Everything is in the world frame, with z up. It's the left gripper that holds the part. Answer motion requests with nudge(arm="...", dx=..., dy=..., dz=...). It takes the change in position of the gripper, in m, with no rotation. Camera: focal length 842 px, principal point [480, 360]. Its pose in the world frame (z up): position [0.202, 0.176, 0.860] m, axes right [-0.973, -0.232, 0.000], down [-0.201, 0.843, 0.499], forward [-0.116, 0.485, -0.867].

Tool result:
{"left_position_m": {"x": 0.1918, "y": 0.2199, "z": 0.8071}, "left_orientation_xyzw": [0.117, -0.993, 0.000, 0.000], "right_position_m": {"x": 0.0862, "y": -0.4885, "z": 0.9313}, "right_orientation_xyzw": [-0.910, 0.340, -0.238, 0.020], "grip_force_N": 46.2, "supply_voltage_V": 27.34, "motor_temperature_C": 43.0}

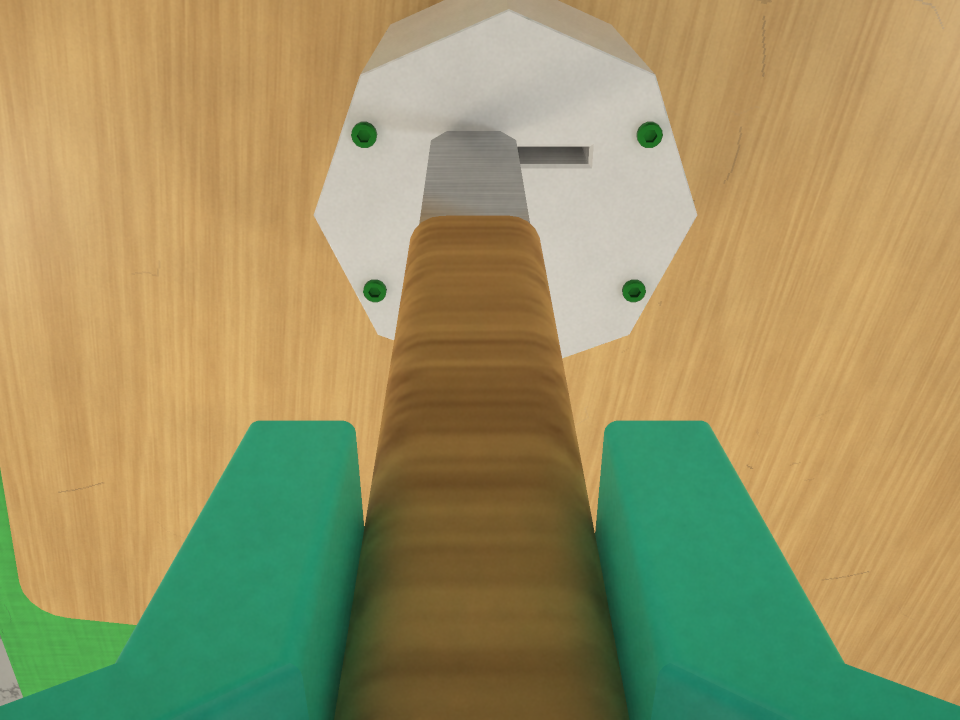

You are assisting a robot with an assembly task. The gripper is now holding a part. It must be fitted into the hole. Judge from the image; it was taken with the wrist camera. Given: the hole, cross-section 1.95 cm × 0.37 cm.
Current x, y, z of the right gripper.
{"x": 0.0862, "y": -0.4885, "z": 0.9313}
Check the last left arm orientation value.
[0.117, -0.993, 0.000, 0.000]
